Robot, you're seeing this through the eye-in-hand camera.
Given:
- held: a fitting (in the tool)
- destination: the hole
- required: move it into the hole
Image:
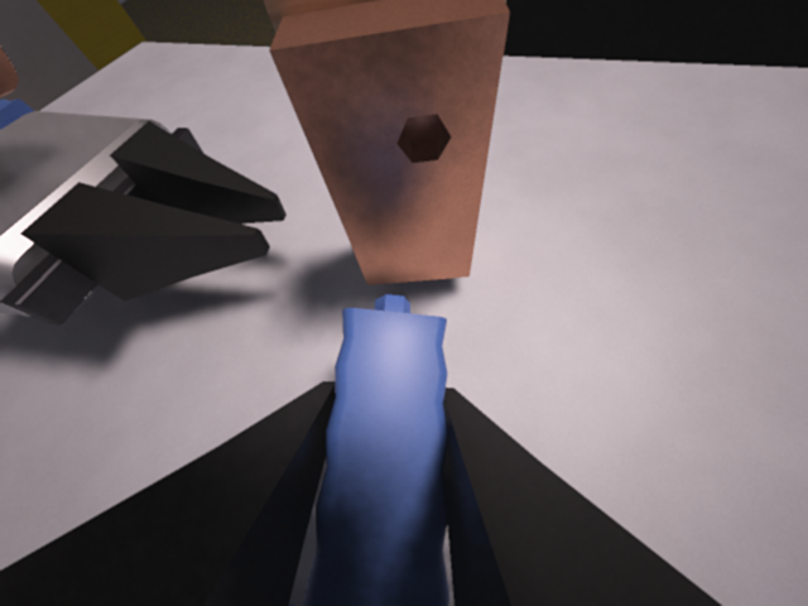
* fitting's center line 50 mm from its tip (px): [379, 506]
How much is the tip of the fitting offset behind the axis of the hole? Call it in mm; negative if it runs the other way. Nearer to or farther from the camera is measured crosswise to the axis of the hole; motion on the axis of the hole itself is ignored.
35.0
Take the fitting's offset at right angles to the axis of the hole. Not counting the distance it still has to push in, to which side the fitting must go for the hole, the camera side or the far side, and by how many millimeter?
To the camera side, 35.0 mm.
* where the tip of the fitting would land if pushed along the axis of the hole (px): [392, 246]
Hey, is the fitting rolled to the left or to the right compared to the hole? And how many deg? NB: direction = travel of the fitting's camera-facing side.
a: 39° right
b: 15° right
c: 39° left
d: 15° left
b
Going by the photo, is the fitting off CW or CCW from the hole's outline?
It's off 15° CW.
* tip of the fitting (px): [393, 301]
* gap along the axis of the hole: 20.1 mm
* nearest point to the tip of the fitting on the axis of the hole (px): [430, 207]
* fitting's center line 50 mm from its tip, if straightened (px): [394, 511]
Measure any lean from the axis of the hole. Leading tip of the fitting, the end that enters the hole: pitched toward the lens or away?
Toward the lens
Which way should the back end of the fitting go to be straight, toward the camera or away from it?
Toward the camera, by 6°.
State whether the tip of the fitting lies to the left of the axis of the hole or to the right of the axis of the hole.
left
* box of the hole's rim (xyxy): [397, 114, 450, 162]
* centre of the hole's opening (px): [423, 140]
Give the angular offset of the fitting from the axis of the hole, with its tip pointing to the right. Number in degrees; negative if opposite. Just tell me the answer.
4
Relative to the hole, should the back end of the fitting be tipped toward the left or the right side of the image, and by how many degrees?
Toward the right side, 4 degrees
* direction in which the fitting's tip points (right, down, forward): [0.05, -0.92, 0.38]
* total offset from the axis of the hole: 36.2 mm
